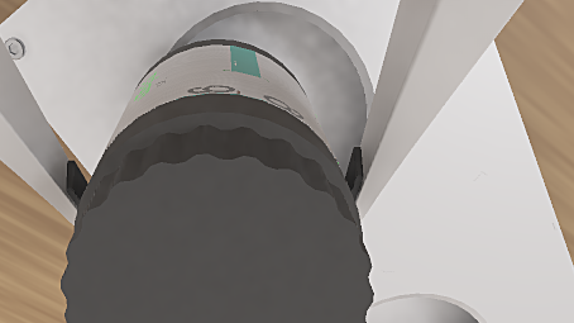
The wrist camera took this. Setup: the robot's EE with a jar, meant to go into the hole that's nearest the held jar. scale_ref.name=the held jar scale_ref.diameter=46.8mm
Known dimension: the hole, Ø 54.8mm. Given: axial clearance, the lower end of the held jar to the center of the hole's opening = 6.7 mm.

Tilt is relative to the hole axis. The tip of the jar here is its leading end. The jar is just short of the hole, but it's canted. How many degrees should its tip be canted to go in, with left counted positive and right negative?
-2°
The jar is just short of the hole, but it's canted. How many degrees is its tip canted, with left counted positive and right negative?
+2°
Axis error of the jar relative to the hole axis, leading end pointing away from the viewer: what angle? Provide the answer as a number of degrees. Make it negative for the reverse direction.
-1
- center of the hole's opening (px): (260, 134)
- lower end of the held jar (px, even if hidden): (220, 143)
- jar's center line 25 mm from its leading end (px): (219, 180)
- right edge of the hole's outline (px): (367, 134)
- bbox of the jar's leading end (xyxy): [133, 48, 305, 223]
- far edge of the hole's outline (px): (258, 232)
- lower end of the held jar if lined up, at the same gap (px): (261, 142)
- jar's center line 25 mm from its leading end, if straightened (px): (216, 179)
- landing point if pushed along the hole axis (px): (220, 135)
